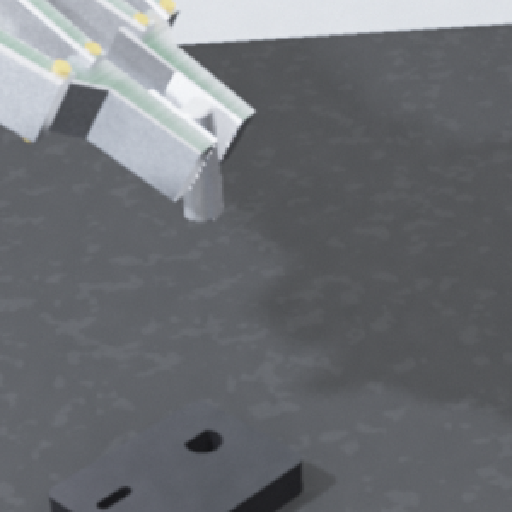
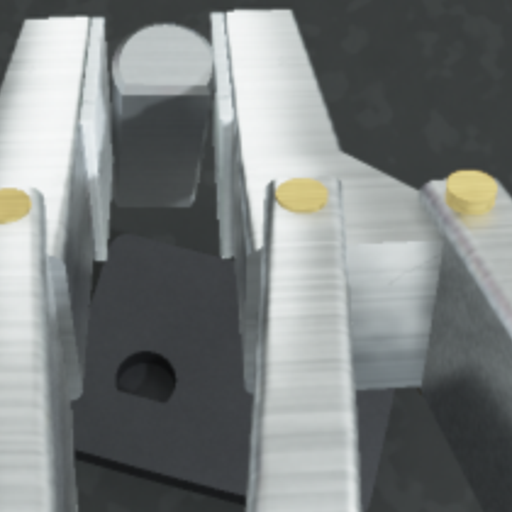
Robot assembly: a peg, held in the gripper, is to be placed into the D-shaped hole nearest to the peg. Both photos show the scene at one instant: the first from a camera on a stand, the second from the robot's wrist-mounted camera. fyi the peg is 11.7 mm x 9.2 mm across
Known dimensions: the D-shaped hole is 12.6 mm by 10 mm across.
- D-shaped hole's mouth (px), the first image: [203, 441]
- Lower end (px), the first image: [203, 212]
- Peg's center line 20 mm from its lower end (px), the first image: [197, 150]
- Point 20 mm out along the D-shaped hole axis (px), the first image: [200, 390]
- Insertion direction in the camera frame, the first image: [0.01, 0.81, 0.58]
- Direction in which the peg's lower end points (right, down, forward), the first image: [0.04, 0.80, 0.60]
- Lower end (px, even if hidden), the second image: [153, 187]
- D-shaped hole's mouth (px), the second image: [145, 380]
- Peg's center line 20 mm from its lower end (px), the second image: [160, 120]
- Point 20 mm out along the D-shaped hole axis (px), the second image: [145, 354]
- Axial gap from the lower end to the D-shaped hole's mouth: 84.5 mm
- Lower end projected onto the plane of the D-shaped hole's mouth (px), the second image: [152, 354]
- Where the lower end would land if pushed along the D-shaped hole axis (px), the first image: [216, 448]
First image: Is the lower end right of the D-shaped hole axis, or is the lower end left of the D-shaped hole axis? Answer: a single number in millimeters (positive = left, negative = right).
-3.9
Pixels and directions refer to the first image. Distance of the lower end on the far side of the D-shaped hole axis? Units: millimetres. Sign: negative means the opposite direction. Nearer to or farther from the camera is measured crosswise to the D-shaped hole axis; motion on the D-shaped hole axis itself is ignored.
-4.0
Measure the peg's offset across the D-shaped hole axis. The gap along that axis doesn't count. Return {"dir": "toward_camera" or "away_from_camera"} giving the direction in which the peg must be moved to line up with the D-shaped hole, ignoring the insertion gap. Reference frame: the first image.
{"dir": "away_from_camera"}
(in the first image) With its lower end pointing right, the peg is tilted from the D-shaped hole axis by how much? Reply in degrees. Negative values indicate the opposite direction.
2.1
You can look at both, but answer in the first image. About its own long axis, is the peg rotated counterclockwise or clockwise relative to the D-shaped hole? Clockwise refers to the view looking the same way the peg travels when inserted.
Counterclockwise
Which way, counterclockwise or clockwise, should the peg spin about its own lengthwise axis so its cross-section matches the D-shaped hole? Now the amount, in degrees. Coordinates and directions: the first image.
Clockwise, 16.8°
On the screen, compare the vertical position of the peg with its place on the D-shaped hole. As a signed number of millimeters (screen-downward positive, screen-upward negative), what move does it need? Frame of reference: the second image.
+5.4 mm
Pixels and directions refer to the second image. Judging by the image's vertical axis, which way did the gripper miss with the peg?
Up
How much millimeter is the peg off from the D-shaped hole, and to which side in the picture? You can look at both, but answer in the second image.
1.3 mm to the right
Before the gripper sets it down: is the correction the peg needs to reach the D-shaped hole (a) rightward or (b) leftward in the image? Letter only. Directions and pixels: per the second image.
b
